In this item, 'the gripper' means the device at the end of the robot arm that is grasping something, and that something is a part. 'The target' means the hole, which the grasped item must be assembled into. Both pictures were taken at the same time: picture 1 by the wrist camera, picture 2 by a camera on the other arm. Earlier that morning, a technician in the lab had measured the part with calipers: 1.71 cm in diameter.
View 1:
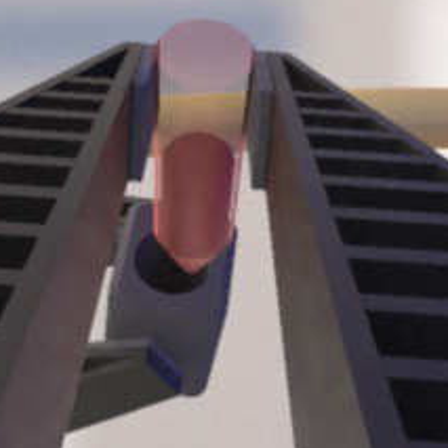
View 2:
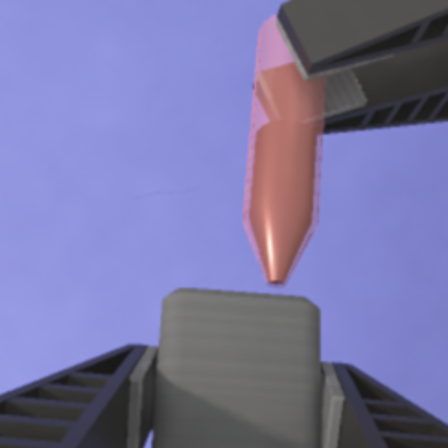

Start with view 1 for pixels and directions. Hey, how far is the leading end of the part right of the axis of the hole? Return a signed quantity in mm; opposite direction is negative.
4.5
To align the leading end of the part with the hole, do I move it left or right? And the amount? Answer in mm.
Left, 4.5 mm
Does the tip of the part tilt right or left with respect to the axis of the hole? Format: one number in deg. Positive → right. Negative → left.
4
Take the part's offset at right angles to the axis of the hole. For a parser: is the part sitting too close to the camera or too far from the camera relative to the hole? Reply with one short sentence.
It is too close to the camera.
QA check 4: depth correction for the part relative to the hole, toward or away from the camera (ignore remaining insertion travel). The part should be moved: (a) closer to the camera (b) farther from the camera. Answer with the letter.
b
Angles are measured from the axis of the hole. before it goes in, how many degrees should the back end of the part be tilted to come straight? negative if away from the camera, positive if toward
-2°
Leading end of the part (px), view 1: [191, 264]
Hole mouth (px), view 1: [172, 260]
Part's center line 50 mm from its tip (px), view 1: [201, 117]
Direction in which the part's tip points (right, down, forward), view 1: [-0.04, 0.70, 0.71]
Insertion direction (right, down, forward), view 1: [-0.11, 0.72, 0.69]
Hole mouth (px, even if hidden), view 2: [245, 316]
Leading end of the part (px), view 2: [275, 284]
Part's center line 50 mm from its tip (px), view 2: [289, 93]
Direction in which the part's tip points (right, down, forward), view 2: [-0.08, 0.95, -0.29]
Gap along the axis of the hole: 10.4 mm
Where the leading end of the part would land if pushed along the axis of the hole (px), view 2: [275, 327]
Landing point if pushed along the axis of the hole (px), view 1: [186, 289]
